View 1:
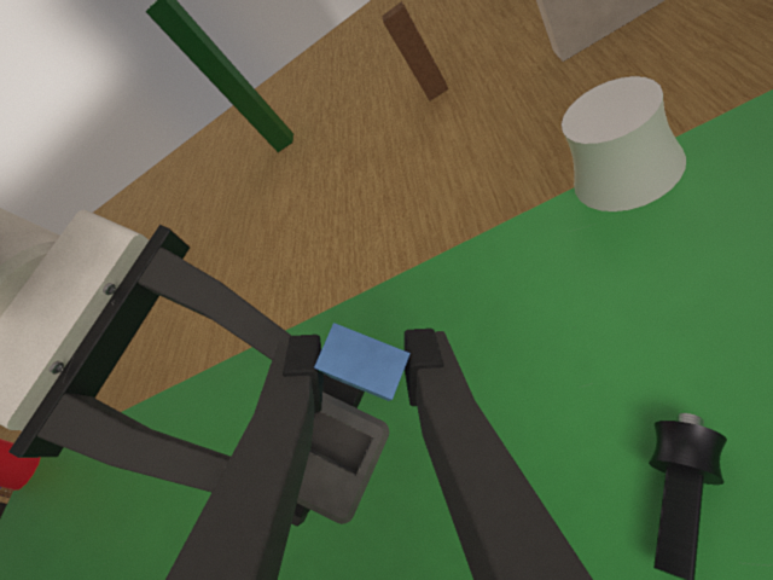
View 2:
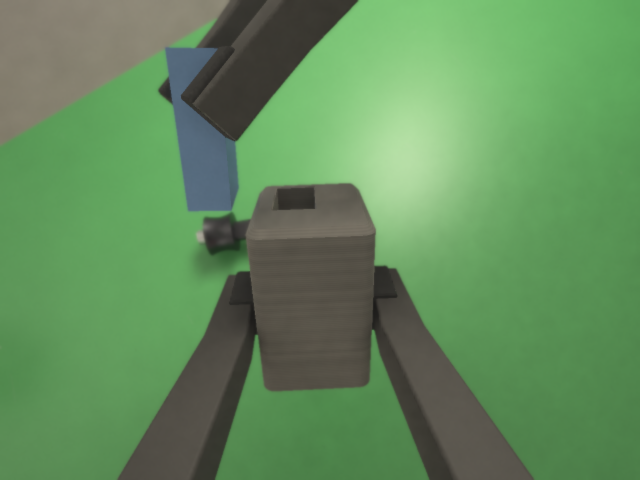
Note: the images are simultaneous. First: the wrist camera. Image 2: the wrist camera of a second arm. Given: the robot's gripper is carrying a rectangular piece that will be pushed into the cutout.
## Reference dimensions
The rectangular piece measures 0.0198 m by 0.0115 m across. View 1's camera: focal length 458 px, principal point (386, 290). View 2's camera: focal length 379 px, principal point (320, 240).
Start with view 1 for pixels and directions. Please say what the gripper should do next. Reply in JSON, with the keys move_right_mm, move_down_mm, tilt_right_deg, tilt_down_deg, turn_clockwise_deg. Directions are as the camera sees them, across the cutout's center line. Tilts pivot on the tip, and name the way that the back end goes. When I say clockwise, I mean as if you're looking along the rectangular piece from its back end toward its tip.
{"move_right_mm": -9.4, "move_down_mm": 21.2, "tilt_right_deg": 1, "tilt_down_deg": -2, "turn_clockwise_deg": 3}
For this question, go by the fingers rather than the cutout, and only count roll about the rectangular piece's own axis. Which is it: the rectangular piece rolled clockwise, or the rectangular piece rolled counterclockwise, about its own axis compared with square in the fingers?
Clockwise
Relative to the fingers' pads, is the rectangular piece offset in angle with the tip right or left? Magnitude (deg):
Right, 1.6 degrees
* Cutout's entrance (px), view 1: (335, 441)
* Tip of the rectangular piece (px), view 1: (366, 372)
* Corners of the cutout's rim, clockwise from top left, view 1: (314, 409), (372, 437), (356, 474), (297, 445)
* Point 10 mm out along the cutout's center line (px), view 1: (332, 442)
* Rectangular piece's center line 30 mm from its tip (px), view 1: (363, 363)
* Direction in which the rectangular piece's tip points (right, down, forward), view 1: [-0.02, 0.25, 0.97]
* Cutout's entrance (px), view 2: (294, 197)
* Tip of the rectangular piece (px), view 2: (215, 198)
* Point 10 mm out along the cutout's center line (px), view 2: (292, 163)
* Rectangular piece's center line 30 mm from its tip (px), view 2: (203, 88)
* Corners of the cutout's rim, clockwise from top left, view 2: (276, 187), (314, 186), (315, 208), (272, 209)
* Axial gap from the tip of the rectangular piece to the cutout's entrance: 0.5 mm
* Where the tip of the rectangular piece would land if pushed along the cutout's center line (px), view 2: (215, 200)
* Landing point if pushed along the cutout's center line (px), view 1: (366, 372)
